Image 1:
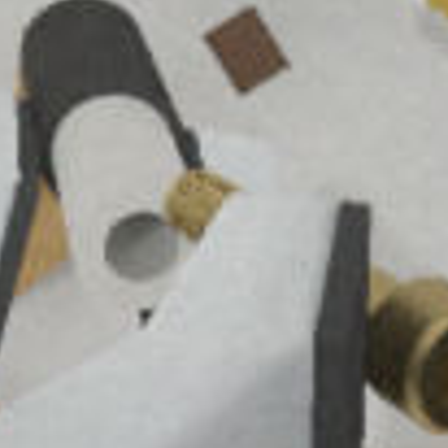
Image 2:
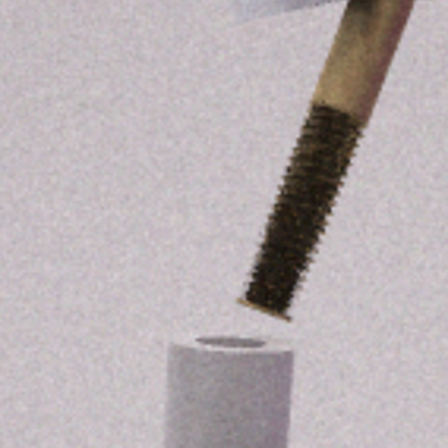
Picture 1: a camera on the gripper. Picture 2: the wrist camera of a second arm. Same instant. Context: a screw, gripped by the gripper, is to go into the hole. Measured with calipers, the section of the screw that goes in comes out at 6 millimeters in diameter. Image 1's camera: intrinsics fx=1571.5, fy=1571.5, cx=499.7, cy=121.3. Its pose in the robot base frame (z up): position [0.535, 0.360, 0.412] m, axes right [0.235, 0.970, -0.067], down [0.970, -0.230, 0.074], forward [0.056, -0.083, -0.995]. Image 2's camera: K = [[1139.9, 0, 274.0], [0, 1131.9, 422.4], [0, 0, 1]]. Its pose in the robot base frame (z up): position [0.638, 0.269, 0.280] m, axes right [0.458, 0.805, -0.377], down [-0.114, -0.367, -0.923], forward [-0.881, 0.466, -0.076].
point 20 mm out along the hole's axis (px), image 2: (245, 114)

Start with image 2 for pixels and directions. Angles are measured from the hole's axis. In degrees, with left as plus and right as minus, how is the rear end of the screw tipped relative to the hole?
-17°

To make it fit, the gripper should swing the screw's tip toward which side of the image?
Right
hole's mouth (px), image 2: (231, 342)
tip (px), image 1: (194, 200)
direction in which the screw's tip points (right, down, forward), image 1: [-0.60, -0.25, 0.76]
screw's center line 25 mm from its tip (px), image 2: (358, 61)

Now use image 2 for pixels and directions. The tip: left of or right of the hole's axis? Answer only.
right

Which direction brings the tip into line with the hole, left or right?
left
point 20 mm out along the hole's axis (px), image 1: (174, 352)
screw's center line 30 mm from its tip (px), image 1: (391, 323)
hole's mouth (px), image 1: (142, 247)

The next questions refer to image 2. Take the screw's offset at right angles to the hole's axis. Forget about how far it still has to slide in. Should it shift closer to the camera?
Yes

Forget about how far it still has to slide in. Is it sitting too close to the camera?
No
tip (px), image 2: (262, 312)
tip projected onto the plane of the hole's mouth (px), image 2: (261, 335)
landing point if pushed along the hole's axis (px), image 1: (190, 191)

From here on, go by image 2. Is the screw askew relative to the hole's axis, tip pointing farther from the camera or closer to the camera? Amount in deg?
closer, 7°

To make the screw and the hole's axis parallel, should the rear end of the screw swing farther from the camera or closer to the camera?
closer

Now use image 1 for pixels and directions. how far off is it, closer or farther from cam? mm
closer, 3.4 mm

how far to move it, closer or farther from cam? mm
farther, 3.4 mm
